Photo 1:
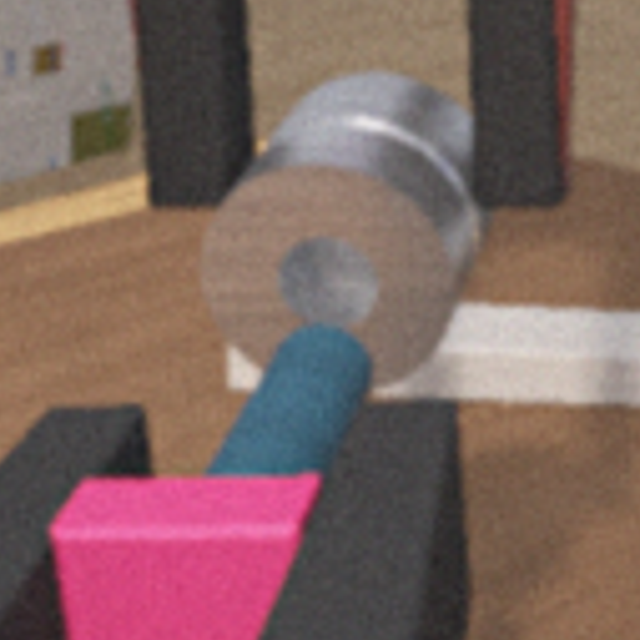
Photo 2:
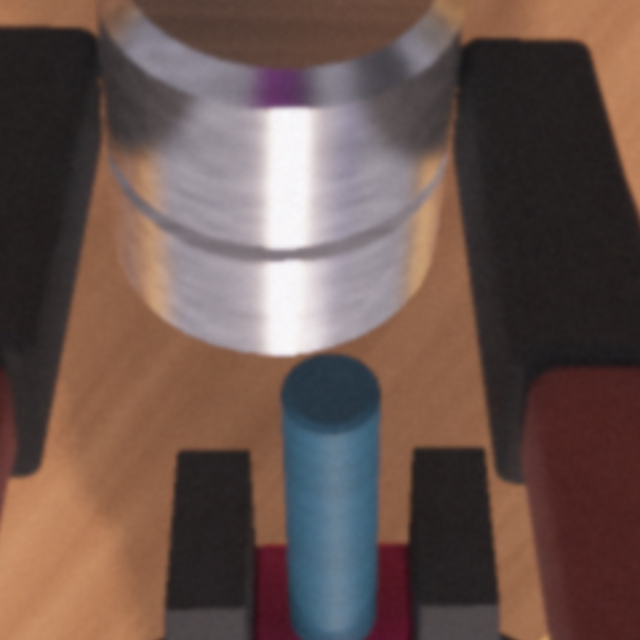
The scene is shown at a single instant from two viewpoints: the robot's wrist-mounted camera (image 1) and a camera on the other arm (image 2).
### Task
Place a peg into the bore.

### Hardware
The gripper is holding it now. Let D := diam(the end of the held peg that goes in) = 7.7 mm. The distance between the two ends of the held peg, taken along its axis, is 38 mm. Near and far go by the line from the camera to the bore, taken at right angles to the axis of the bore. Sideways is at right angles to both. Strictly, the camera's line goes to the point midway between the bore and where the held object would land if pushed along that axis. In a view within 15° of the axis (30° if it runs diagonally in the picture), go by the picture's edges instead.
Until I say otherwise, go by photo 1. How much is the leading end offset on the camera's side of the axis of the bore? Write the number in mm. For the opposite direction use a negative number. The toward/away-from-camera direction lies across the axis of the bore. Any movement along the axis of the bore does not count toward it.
3.6

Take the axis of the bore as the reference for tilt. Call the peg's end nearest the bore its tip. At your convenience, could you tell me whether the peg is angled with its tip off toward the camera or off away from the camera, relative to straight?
Away

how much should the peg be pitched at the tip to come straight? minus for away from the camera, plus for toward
+5°
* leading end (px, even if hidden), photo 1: (324, 367)
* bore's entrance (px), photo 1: (327, 282)
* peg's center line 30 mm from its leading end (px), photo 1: (220, 570)
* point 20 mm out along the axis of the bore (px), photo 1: (262, 398)
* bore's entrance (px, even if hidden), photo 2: (276, 219)
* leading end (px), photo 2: (330, 388)
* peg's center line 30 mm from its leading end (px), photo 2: (332, 605)
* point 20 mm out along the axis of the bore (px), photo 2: (271, 386)
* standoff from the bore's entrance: 17.9 mm
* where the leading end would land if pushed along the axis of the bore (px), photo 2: (341, 238)
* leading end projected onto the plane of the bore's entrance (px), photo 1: (377, 266)

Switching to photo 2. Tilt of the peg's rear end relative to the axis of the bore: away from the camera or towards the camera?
towards
